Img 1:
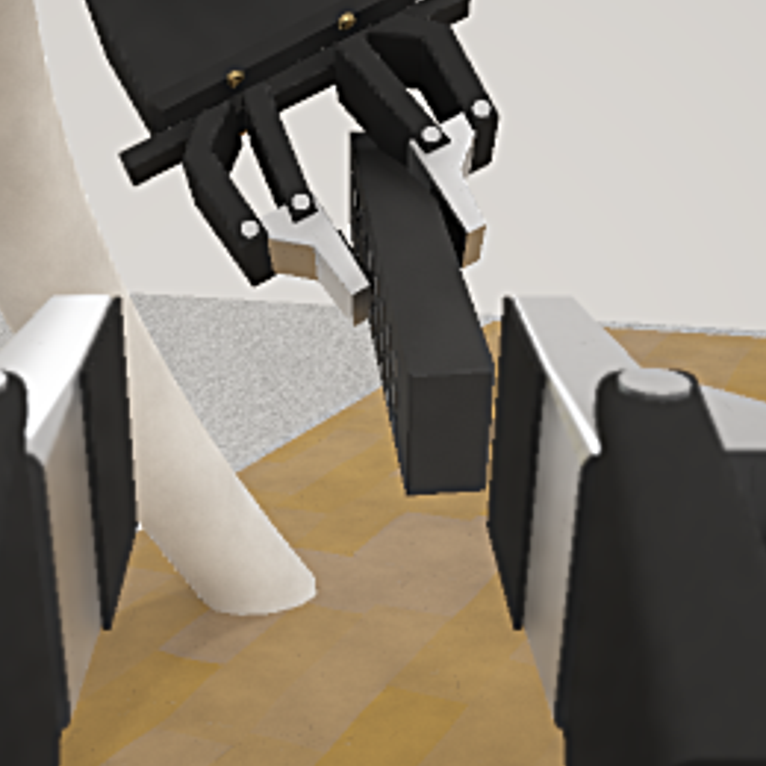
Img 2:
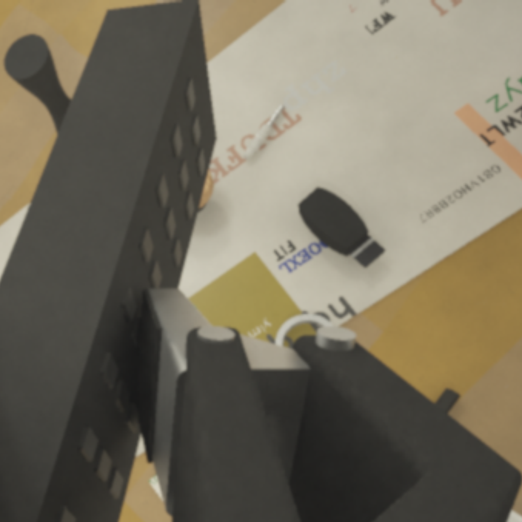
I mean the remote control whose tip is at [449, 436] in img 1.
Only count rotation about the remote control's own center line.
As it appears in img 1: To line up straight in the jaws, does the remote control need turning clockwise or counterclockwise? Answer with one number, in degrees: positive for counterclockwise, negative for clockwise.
18
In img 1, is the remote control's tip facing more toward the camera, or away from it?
toward
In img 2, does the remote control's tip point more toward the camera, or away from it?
away
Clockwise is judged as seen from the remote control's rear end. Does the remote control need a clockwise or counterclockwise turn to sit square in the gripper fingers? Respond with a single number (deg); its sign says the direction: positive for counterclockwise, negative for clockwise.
-18
